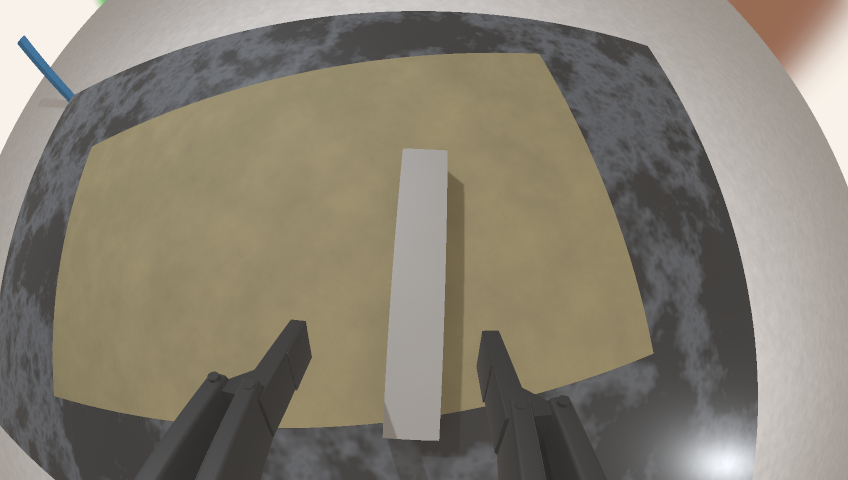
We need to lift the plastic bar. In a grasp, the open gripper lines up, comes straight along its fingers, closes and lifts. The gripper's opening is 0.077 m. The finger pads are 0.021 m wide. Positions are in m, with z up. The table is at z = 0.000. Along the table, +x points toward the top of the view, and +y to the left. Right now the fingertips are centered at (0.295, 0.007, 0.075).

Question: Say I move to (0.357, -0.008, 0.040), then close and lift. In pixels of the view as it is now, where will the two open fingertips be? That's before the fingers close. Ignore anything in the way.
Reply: (360, 239) and (489, 244)

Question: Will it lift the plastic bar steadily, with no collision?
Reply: No.

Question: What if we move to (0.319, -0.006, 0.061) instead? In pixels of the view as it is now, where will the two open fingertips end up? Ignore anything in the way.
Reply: (345, 297) and (498, 303)

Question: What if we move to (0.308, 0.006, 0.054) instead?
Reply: (325, 318) and (473, 326)

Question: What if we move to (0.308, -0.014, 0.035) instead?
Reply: (368, 323) and (502, 327)

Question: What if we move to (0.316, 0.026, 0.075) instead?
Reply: (275, 294) and (436, 304)

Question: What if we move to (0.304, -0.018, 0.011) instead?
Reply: (380, 334) and (500, 337)

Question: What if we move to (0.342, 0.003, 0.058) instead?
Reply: (332, 254) and (477, 261)

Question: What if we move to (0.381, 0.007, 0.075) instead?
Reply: (326, 174) and (470, 179)
